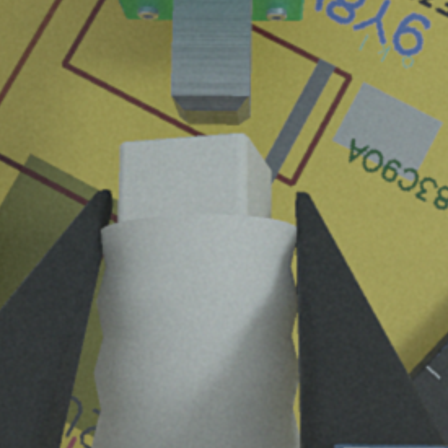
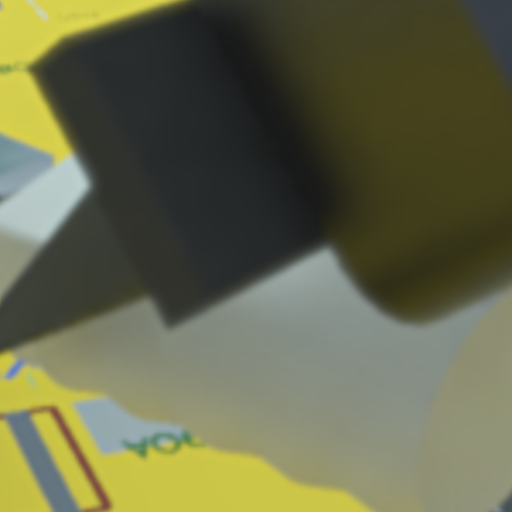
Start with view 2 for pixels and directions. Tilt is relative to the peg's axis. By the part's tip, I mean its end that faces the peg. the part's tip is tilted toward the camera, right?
no
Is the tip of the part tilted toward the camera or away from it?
away
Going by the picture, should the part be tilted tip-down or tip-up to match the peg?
tip-up
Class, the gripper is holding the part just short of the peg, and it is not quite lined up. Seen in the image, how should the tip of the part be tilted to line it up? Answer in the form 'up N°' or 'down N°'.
up 5°
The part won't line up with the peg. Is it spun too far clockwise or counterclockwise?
It's spun 12° too far counterclockwise.
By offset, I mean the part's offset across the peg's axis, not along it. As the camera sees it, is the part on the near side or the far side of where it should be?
the near side
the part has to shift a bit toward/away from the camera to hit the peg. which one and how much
away, 0.9 mm
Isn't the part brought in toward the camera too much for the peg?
Yes
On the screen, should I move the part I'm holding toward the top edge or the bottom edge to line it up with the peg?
top
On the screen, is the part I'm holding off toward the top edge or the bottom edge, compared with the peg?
bottom
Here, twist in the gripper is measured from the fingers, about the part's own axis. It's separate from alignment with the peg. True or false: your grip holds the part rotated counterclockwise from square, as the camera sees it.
True
